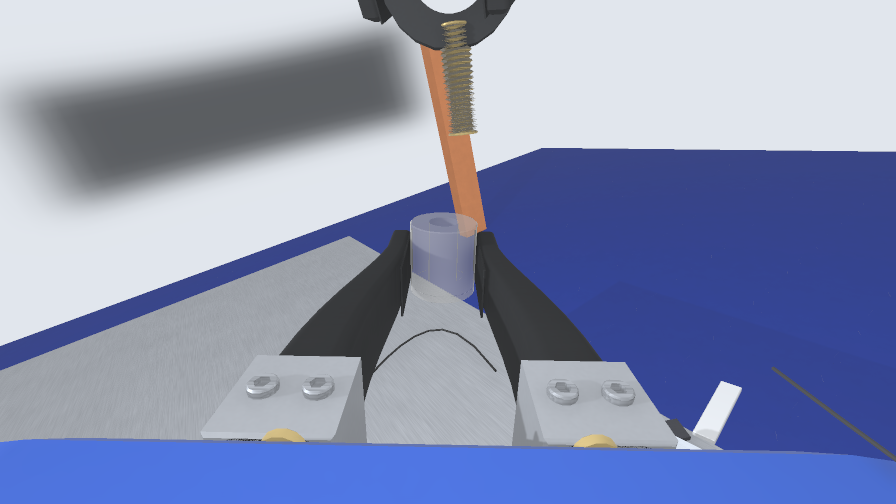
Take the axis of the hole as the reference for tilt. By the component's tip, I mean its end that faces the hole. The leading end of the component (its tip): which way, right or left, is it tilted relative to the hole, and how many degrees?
Right, 7°
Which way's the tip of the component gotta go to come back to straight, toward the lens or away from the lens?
Away
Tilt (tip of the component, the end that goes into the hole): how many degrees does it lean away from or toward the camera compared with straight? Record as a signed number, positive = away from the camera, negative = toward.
-3°
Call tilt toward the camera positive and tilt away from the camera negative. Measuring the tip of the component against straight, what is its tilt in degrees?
+3°
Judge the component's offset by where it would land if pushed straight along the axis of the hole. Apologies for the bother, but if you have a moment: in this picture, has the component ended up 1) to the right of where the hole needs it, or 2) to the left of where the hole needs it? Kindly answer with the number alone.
1
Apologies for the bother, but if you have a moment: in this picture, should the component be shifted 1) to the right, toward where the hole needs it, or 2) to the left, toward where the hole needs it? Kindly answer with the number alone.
2
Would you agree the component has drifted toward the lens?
No
